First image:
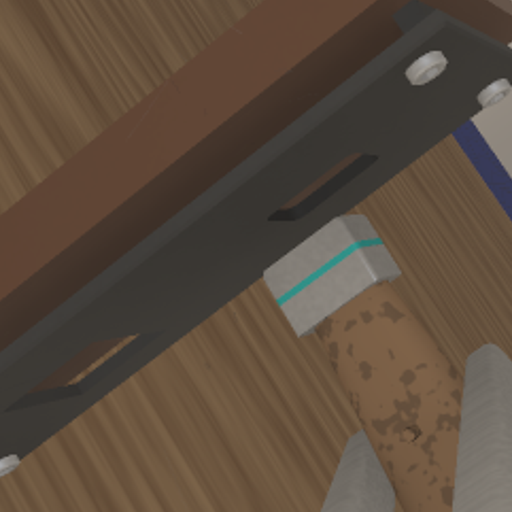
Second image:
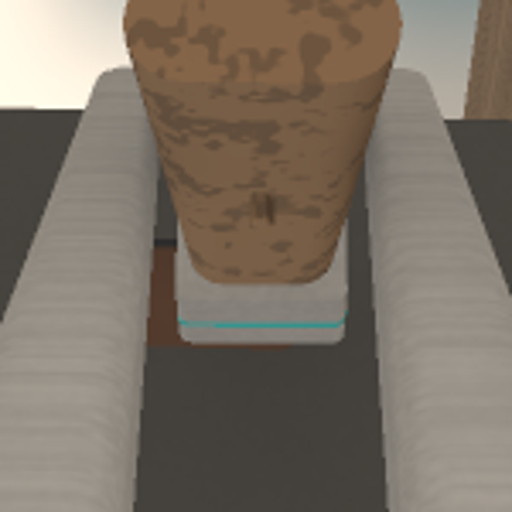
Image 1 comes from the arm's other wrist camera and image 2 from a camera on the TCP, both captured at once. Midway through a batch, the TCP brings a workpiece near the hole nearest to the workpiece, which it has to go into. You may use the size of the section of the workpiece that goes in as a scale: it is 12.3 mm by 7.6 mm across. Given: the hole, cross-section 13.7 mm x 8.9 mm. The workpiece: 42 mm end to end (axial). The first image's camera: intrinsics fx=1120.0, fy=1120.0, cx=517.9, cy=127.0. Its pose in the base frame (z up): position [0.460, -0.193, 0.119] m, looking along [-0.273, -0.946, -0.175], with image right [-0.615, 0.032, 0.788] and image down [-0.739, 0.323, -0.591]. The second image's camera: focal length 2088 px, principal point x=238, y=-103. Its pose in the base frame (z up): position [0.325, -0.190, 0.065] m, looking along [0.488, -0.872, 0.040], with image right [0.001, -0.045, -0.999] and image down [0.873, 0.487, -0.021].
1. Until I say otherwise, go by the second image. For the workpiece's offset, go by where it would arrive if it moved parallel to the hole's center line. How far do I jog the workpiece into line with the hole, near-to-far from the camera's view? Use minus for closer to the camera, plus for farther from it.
+2.6 mm
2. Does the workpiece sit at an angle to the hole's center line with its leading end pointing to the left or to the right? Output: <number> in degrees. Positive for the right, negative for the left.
-1
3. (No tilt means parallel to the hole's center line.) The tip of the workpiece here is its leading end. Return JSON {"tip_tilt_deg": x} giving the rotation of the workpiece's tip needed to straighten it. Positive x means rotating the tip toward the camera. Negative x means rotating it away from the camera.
{"tip_tilt_deg": -2}
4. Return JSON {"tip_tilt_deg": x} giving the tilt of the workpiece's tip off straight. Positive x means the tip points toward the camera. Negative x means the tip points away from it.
{"tip_tilt_deg": 2}
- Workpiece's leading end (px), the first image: x=312, y=243
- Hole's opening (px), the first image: x=324, y=188
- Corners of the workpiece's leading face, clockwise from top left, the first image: x=260, y=273, x=337, y=216, x=363, y=213, x=290, y=268
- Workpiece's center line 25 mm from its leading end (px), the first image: x=426, y=427
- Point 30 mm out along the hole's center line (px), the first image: x=459, y=403
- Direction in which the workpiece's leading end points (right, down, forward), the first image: [-0.55, -0.81, 0.19]
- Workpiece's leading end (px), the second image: x=261, y=297
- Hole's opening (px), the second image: x=213, y=293
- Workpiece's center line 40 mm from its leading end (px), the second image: x=262, y=35
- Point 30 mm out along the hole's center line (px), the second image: x=197, y=128
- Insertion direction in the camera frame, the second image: [0.02, 0.53, 0.85]
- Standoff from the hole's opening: 5.2 mm
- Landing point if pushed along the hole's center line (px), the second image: x=262, y=321
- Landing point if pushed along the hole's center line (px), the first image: x=290, y=207
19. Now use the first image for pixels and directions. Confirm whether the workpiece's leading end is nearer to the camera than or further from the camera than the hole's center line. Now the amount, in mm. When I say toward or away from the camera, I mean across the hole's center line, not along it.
Nearer, 0.6 mm
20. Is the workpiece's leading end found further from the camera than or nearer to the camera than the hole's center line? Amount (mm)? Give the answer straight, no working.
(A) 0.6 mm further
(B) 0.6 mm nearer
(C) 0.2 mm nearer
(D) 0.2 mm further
B
